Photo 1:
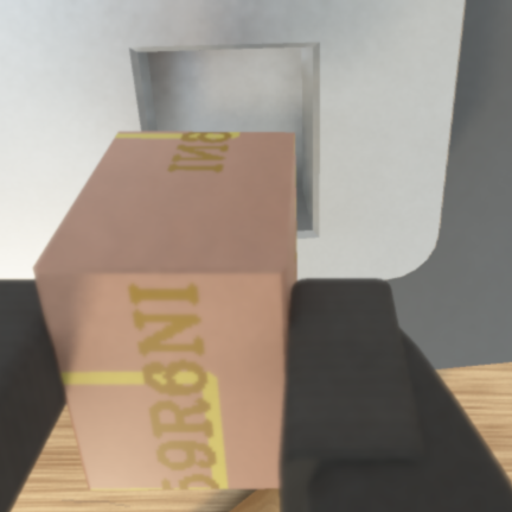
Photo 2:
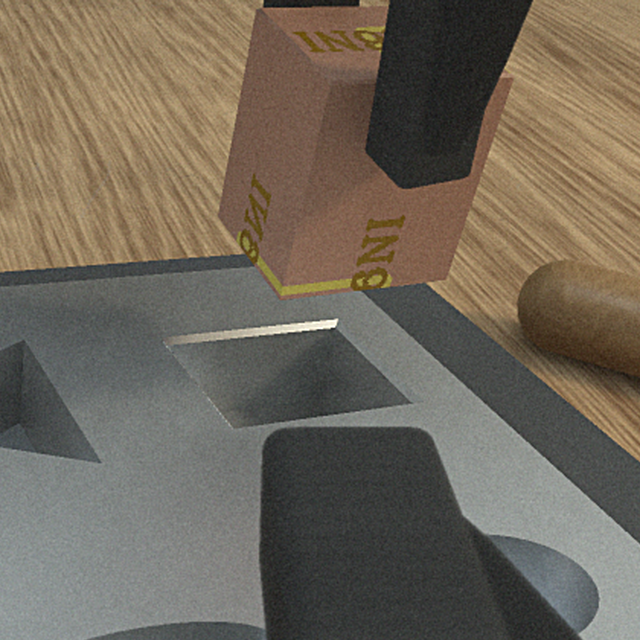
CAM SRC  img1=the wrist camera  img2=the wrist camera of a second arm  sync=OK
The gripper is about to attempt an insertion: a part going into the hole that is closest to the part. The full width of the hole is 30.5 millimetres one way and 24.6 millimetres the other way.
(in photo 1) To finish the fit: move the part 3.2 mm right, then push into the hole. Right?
No. Tilt the part's back end 8 degrees right, pivoting on its leading end. Then make that move, and push it straight in.
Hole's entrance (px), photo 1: (233, 152)
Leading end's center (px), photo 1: (216, 229)
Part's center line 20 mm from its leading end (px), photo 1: (193, 320)
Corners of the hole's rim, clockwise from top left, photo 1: (136, 54), (313, 49), (313, 233), (163, 243)
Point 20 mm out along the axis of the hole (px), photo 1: (240, 215)
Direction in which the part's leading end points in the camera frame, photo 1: [-0.03, -0.54, 0.84]
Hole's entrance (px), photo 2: (289, 369)
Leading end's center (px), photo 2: (330, 250)
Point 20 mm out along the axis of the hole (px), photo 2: (312, 250)
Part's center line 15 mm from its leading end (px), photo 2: (354, 156)
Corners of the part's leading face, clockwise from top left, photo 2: (217, 218), (375, 204), (445, 281), (279, 302)
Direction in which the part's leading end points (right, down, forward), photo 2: [-0.17, 0.75, 0.65]
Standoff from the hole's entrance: 21.5 mm
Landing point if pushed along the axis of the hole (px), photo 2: (304, 379)
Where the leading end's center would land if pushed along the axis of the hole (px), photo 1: (213, 158)
